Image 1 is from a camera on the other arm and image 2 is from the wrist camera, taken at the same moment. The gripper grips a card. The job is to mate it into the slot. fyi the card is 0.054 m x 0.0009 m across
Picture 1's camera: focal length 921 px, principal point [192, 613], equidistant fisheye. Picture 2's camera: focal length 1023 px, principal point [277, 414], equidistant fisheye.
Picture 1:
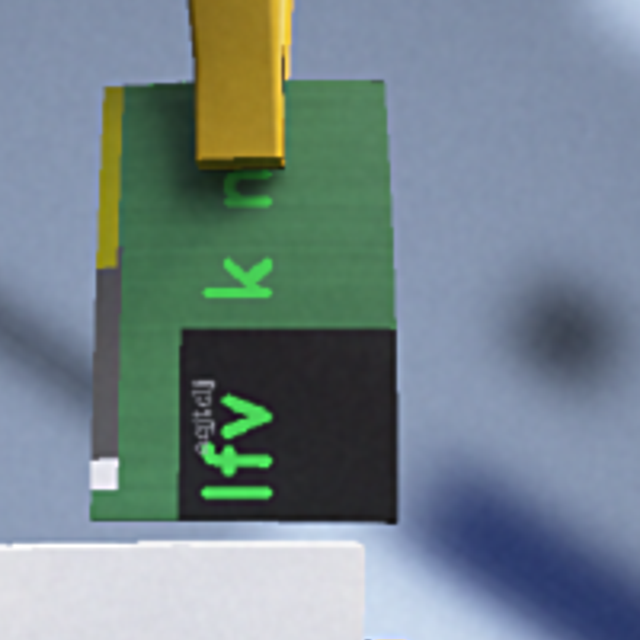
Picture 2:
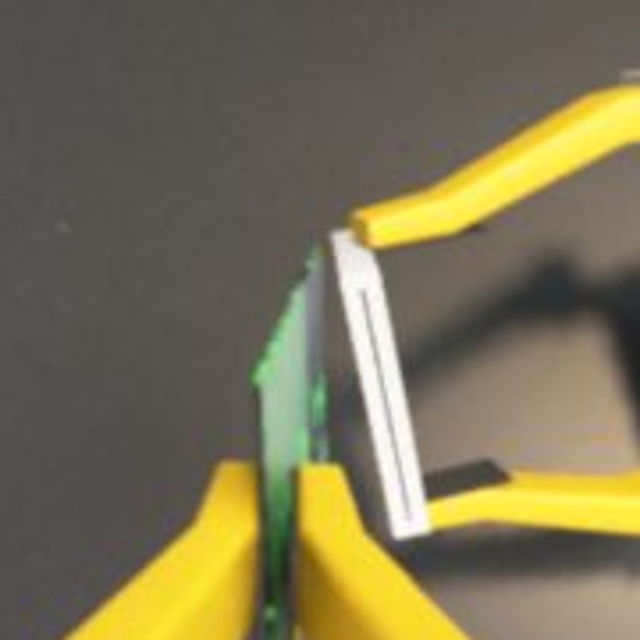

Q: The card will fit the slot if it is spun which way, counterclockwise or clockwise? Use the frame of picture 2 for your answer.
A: counterclockwise

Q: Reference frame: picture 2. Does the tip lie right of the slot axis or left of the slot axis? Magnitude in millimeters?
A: 12 mm left

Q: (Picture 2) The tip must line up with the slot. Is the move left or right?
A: Right

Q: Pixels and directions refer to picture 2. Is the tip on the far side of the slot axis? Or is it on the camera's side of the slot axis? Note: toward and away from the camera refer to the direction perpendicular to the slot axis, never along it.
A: Camera's side

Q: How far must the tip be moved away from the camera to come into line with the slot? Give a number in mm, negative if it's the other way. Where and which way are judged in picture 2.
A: 12

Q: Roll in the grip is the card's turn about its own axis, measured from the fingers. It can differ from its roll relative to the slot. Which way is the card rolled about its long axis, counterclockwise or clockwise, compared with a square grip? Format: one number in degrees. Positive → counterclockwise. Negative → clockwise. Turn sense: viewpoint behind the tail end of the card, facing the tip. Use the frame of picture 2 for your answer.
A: 4
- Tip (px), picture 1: [243, 522]
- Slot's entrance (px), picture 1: [175, 544]
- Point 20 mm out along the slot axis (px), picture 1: [175, 419]
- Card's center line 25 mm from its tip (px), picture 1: [243, 381]
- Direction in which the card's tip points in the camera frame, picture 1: [-0.01, 1.00, 0.04]
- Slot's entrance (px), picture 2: [387, 410]
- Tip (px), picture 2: [322, 371]
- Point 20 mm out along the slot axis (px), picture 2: [396, 445]
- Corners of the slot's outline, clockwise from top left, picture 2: [359, 293], [366, 292], [412, 517], [406, 519]
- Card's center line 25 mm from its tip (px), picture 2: [311, 414]
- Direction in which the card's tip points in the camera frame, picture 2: [0.12, -0.35, 0.93]
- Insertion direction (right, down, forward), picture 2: [0.02, -0.35, 0.94]
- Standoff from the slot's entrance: 3 mm
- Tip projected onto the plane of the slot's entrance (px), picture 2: [321, 367]
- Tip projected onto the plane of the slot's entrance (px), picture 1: [242, 539]

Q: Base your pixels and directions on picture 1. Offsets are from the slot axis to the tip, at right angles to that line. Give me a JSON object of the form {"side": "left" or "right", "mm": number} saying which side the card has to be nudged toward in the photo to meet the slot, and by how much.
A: {"side": "left", "mm": 11}
